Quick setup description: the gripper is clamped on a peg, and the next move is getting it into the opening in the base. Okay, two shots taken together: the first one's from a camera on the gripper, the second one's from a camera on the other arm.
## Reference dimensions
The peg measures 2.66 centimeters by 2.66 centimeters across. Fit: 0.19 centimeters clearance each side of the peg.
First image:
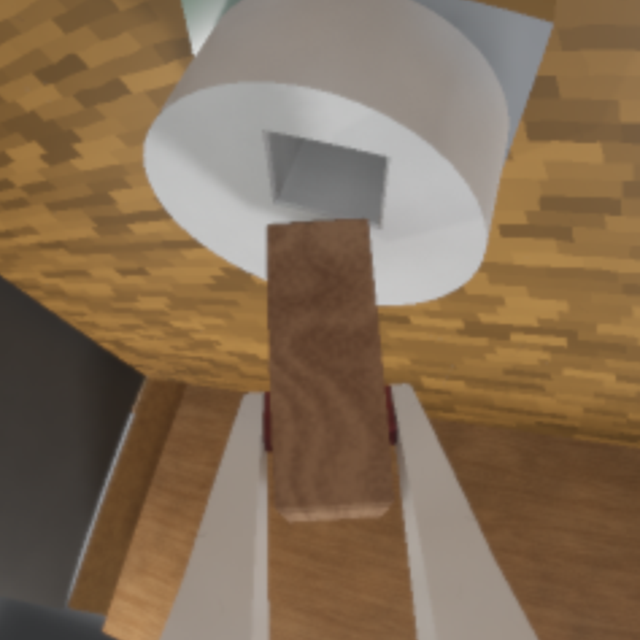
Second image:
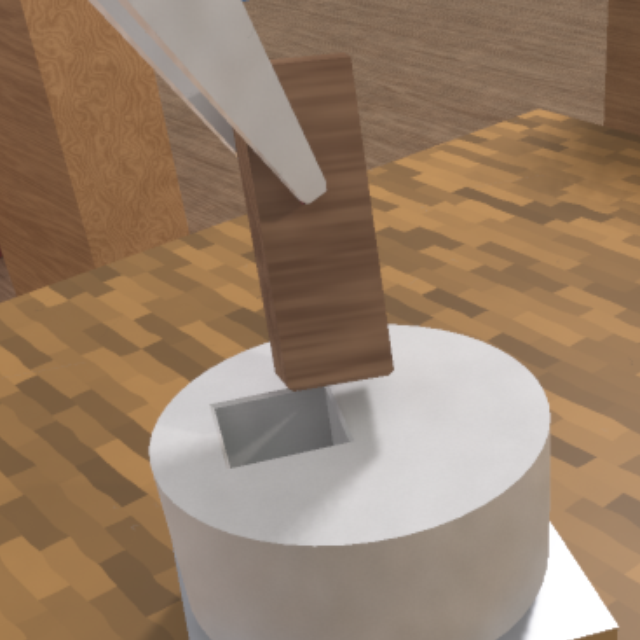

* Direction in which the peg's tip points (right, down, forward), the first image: [-0.06, -0.96, 0.27]
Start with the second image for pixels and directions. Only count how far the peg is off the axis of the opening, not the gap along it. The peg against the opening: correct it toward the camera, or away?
toward the camera
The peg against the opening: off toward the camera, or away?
away
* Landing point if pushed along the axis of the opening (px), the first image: (328,215)
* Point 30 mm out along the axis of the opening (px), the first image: (290,276)
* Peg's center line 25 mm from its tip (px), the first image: (323,325)
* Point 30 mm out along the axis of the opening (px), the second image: (260,317)
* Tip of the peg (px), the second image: (333,376)
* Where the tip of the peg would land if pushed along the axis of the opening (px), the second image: (337,408)
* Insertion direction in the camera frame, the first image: [0.29, -0.91, 0.29]
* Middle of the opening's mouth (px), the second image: (279,422)
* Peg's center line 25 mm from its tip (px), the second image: (317,277)
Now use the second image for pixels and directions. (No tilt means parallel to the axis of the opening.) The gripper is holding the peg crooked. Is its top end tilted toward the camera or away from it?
away
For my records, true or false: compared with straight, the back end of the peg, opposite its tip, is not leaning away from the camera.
False
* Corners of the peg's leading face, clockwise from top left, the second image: (281,377), (369,362), (389,375), (293,391)
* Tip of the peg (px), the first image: (318,243)
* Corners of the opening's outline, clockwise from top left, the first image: (266,133), (385,158), (378,227), (276,202)
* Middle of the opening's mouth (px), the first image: (325,182)
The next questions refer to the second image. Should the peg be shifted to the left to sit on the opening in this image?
Yes
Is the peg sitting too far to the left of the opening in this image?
No
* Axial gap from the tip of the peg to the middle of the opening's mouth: 9.7 mm
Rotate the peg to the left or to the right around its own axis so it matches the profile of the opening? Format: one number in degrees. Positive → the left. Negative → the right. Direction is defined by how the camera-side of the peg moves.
0
